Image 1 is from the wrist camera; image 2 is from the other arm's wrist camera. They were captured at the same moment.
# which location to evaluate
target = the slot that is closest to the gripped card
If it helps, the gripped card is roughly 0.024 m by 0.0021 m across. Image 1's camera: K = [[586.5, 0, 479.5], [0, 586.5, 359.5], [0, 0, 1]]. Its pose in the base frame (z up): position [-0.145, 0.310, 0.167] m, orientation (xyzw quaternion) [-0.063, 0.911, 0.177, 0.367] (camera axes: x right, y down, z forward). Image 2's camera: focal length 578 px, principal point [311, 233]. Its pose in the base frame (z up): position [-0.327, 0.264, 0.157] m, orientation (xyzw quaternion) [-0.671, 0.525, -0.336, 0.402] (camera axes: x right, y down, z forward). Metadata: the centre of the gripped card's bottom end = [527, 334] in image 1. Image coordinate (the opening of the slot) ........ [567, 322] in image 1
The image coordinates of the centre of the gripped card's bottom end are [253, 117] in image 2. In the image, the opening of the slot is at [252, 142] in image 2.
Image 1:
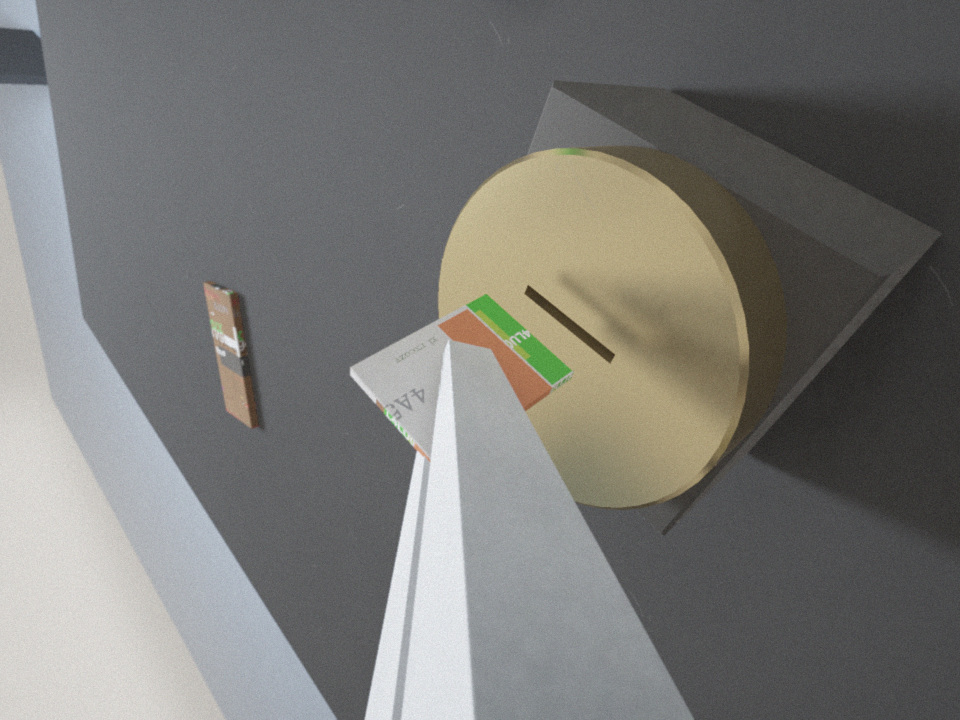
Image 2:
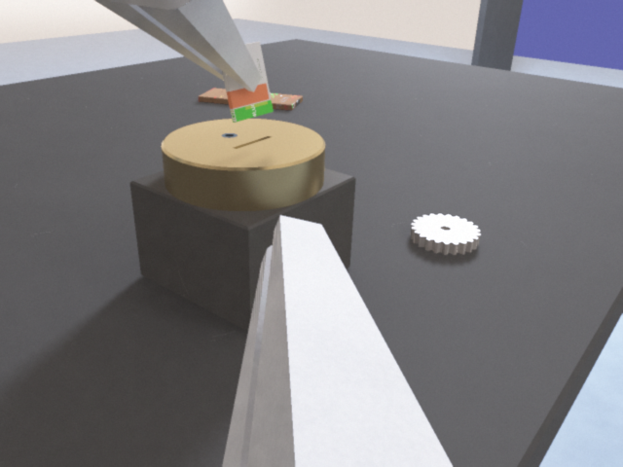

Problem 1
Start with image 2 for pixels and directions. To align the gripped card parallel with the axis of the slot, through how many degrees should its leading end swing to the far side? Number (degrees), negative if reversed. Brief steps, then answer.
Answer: If it were straight, the gripped card would be seen about 75° from end-on
It's seen about 84° from end-on
Its tail end leans 84 - 75 = 9° to the far side, so its leading end points to the near side
Answer: 9
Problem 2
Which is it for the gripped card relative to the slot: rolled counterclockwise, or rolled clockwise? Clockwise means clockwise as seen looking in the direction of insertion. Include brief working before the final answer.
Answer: Across its leading end, its midline runs from [234, 122] to [271, 111]
Matched to the slot, that would run from [235, 122] to [271, 111]
So it's rolled about 2° clockwise
Answer: Clockwise
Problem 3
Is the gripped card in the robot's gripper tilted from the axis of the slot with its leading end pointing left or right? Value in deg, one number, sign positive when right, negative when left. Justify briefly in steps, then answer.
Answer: Leading end at [253, 117]
10 mm back along its center line: [249, 95]
If it were straight, that would be at [253, 95]
The difference has a component of 4.1 px left
At about 2.22 px/mm, that's 4.1 / 2.22 = 1.8 mm
Its tail end leans asin(1.8 / 10) = 10° that way, so its leading end points right
Answer: 10
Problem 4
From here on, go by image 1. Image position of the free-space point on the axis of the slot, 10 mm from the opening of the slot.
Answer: [536, 334]
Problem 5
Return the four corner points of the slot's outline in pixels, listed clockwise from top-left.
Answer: [527, 284], [615, 354], [610, 364], [524, 293]
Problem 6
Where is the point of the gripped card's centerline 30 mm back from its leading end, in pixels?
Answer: [401, 412]
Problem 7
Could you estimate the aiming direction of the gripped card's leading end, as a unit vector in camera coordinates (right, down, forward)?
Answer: [0.74, -0.45, 0.50]
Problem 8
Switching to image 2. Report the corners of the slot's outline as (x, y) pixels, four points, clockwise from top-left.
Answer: [232, 147], [268, 135], [272, 137], [236, 148]
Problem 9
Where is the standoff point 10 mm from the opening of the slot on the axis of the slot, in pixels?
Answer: [252, 121]
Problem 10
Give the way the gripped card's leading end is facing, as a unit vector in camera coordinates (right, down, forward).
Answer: [0.17, 0.94, 0.30]
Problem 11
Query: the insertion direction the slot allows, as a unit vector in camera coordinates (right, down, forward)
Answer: [-0.03, 0.89, 0.45]
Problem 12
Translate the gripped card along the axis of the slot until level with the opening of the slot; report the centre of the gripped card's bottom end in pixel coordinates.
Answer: [254, 141]
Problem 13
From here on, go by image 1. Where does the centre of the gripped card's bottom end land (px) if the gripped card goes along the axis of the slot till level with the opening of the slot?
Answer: [564, 320]
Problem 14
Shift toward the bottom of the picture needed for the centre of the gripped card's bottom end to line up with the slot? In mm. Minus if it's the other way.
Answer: 0.7
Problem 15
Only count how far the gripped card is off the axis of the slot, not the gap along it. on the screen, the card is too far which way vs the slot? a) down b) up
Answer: b
